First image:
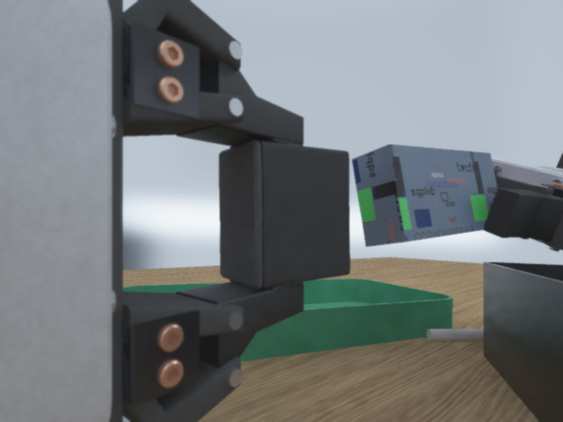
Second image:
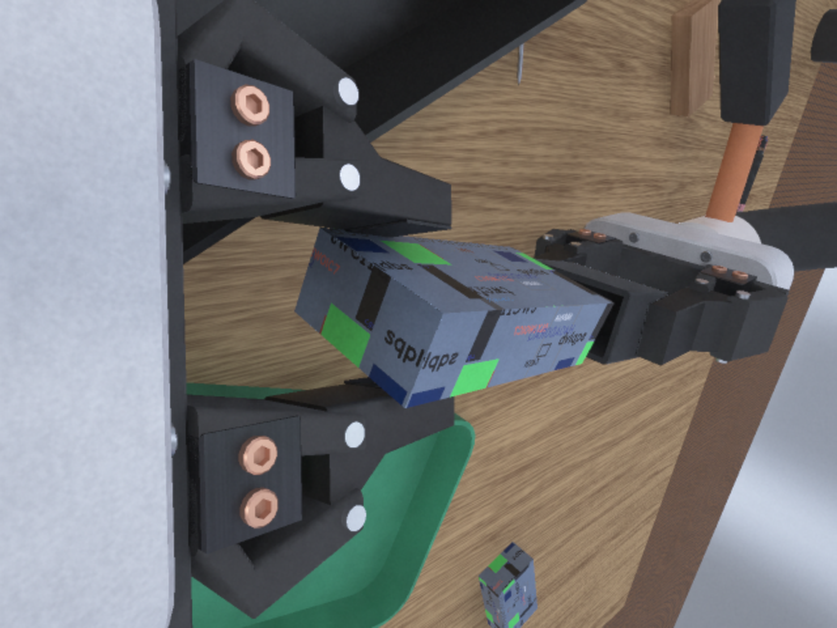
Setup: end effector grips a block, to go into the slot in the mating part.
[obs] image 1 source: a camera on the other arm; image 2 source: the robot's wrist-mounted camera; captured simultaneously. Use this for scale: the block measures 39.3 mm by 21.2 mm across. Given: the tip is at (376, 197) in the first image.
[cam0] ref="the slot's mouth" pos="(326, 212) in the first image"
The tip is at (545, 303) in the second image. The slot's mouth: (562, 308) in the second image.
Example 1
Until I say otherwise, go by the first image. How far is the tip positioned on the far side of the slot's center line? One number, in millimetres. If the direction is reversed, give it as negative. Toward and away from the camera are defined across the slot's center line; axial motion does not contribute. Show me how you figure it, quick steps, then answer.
The first image: tip at (376, 197), slot at (326, 212)
The second image: tip at (545, 303), slot at (562, 308)
Let g be the gap along the axis, d the offset away from the first image's camera, and s the offset downward in the first image
s ≈ -6.0 mm
In the first image it looks 21.0 mm out along the axis: 0.76 g - 0.66 d - 0.02 s = 21.0
In the second image it looks -1.9 mm across the axis (down is positive): 0.94 d - 0.34 s = -1.9
Solving: g = 23.8 mm, d = -4.2 mm
Answer: -4.2

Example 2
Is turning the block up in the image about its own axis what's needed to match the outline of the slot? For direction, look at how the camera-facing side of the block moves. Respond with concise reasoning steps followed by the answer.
Across its tip, its midline runs from (369, 151) to (384, 244)
Matched to the slot, that would run from (375, 150) to (378, 245)
So it's rolled about 10° up in the image
Answer: no

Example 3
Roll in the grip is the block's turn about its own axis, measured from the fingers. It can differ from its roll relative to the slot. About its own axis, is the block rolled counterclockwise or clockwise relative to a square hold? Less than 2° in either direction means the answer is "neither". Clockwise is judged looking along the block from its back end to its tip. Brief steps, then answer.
Across its tip, its midline runs from (369, 151) to (384, 244)
Square in the fingers, that would run from (388, 150) to (366, 241)
So it's rolled about 29° clockwise
Answer: clockwise

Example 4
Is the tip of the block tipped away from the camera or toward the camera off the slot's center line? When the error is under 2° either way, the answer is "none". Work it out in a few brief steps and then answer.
Tip at (376, 197)
50 mm back along its center line: (445, 195)
If it were straight, that would be at (445, 198)
The difference has a component of 0.6 px away from the camera
At about 1.88 px/mm, that's 0.6 / 1.88 = 0.3 mm
Its back end leans asin(0.3 / 50) = 0° that way
Answer: none
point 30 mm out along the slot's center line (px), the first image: (378, 211)
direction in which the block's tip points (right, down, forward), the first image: [-0.81, 0.05, -0.58]
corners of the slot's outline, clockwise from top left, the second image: (525, 263), (623, 296), (603, 358), (509, 318)
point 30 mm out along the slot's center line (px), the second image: (517, 309)
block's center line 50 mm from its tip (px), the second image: (450, 307)
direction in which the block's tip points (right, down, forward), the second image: [0.64, -0.05, 0.77]
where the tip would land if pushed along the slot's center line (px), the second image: (580, 302)
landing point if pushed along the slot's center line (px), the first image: (333, 197)

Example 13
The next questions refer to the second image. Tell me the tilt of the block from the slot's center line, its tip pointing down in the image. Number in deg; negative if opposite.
-1
